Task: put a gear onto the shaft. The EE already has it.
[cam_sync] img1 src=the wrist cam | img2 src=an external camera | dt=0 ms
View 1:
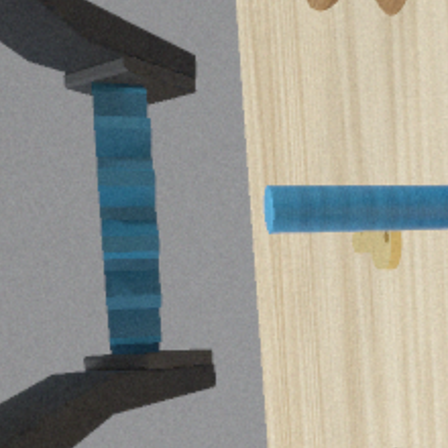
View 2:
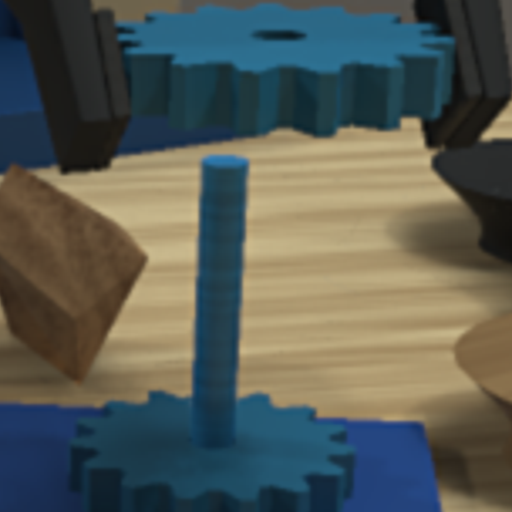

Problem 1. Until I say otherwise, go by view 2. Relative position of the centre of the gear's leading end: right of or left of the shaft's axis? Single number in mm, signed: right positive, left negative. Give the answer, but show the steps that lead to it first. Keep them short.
Leading end at [275, 95], shaft at [225, 160]
Gap along the axis ≈ 15.6 mm
Pushed straight on, it lands at [269, 209]
Its miss has a component of 46.7 px right
Scale that way ≈ 7.03 px/mm
Offset = 46.7 / 7.03 = 6.6 mm
So: 6.6
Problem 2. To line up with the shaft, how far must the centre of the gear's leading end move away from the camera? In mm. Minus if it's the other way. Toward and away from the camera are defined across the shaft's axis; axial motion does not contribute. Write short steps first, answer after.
View 2: leading end at [275, 95], shaft at [225, 160]
View 1: leading end at [150, 222], shaft at [268, 209]
Let g be the gap along the axis, d the offset away from view 2's camera, and s the offset to the right in view 2
s ≈ 6.6 mm
In view 2 it looks 8.7 mm out along the axis: 0.97 g + 0.25 d = 8.7
In view 1 it looks 20.4 mm out along the axis: 0.98 g - 0.19 d + 0.03 s = 20.4
Solving: g = 15.6 mm, d = -25.8 mm
So: 25.8
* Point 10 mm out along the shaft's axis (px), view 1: [199, 210]
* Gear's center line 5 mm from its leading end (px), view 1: [120, 222]
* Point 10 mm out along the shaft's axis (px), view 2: [228, 93]
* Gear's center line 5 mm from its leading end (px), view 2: [277, 58]
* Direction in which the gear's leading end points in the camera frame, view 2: [0.00, 0.91, 0.41]
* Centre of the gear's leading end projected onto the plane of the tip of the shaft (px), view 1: [240, 220]
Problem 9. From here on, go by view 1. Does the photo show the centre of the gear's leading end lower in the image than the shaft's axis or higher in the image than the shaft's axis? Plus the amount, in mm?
1.7 mm lower
